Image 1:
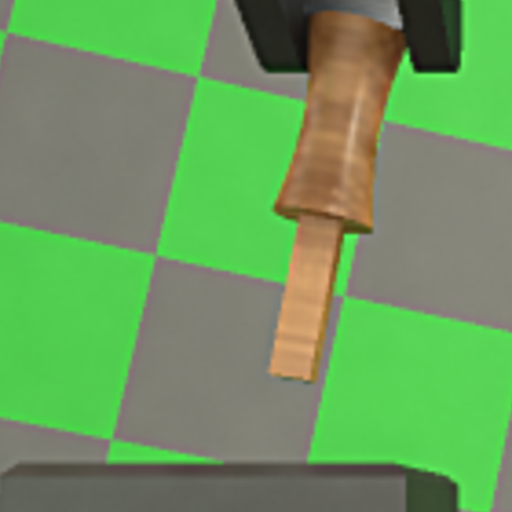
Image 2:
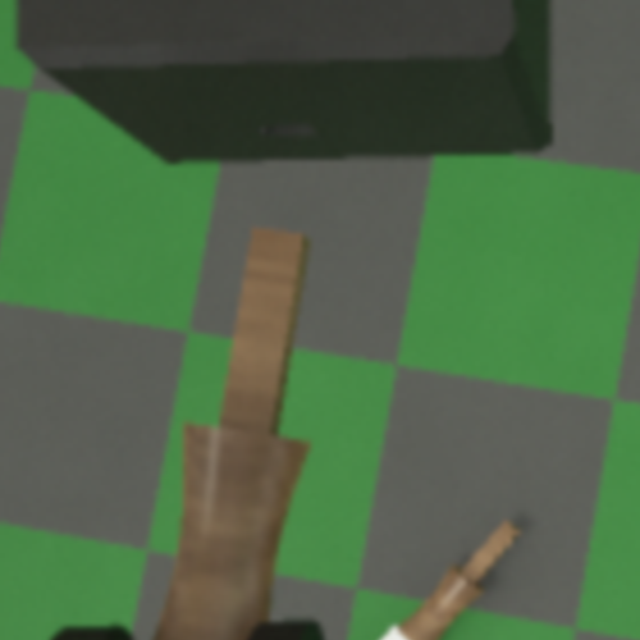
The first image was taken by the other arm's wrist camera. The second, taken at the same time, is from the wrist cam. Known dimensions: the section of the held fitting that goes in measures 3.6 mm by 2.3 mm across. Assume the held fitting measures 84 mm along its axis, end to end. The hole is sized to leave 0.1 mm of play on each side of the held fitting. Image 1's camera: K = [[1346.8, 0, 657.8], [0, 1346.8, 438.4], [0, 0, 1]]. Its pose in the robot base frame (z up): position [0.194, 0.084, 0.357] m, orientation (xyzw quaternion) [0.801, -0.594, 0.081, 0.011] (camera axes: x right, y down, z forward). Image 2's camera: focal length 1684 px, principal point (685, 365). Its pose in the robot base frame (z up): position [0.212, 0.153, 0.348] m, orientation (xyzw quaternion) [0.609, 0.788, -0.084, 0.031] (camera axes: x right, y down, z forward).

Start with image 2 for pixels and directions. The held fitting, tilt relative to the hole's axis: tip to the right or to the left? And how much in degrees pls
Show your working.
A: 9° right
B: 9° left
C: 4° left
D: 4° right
Tip at (282, 233)
20 mm back along its center line: (234, 512)
If it were straight, that would be at (281, 515)
The difference has a component of 47.4 px to the left
At about 14.76 px/mm, that's 47.4 / 14.76 = 3.2 mm
Its back end leans asin(3.2 / 20) = 9° that way, so its tip points to the right
So: A
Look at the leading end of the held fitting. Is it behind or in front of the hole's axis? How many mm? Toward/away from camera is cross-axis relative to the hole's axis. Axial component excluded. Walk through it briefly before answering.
Image 2: tip at (282, 233), hole at (288, 130)
Image 1: tip at (292, 378), hole at (301, 471)
Let g be the gap along the axis, d the offset away from image 2's camera, and s the offset to the right in image 2
s ≈ -0.4 mm
In image 2 it looks 7.2 mm out along the axis: 0.97 g + 0.25 d = 7.2
In image 1 it looks -0.9 mm across the axis (right is positive): 0.48 d - 0.88 s = -0.9
Solving: g = 8.1 mm, d = -2.6 mm
So: 2.6 mm in front
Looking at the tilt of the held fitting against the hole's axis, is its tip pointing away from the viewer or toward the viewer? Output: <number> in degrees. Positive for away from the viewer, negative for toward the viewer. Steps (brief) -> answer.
If it were straight, the held fitting would be seen about 79° from end-on
It's seen about 82° from end-on
Its back end leans 82 - 79 = 3° away from the viewer, so its tip points toward the viewer
So: -3
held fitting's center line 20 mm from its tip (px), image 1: (334, 159)
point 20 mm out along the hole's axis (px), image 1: (305, 252)
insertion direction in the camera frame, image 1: [0.00, 1.00, -0.06]
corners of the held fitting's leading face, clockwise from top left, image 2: (252, 226), (303, 233), (311, 239), (261, 232)
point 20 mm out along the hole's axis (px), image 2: (287, 402)
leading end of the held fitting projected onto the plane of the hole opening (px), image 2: (282, 121)
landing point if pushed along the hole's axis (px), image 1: (290, 470)
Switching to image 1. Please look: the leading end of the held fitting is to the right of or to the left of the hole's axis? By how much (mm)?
0.9 mm left
